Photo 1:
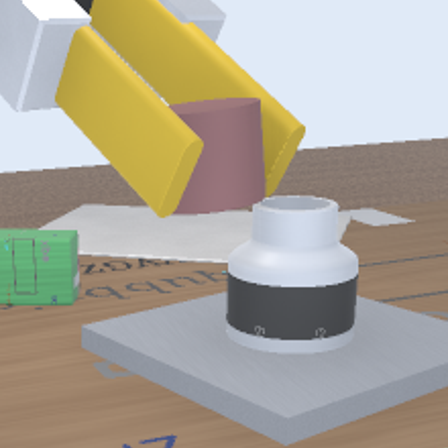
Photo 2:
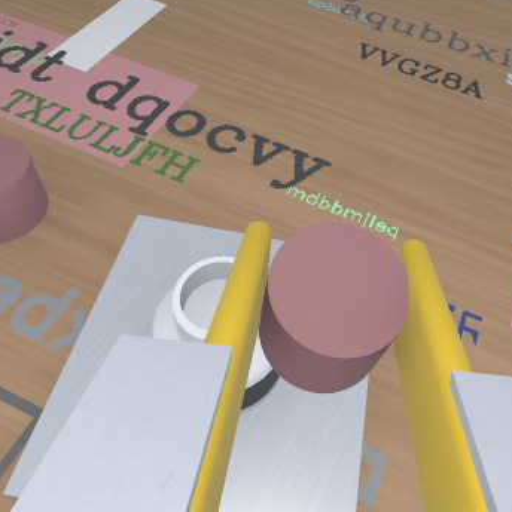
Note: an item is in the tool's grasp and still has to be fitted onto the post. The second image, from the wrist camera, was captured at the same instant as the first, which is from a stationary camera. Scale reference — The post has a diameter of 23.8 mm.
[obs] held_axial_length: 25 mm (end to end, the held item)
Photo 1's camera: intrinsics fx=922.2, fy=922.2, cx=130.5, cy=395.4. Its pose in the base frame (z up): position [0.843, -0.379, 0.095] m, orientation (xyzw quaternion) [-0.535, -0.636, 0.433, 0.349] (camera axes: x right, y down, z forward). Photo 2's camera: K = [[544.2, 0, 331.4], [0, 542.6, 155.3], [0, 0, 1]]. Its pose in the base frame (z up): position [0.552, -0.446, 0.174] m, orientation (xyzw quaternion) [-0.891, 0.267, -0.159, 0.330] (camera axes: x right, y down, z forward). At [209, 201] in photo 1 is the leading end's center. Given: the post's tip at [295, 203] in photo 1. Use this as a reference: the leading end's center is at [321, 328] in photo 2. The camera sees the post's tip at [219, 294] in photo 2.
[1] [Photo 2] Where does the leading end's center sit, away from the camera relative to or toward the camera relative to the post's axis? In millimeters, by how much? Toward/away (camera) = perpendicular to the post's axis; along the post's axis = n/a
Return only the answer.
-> toward, 9.9 mm
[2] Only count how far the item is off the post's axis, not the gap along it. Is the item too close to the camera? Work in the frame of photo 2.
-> Yes.
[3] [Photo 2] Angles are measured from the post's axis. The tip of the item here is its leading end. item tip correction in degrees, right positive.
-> 4
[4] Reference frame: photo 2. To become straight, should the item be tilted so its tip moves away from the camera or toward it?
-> It should be tilted so its tip moves toward the camera.
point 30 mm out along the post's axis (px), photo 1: [300, 90]
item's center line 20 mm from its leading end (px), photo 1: [202, 124]
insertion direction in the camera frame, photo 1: [0.02, 0.92, 0.38]
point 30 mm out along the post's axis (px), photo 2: [213, 227]
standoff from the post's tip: 3.0 mm
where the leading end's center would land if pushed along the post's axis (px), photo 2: [320, 333]
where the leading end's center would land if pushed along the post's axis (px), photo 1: [209, 213]
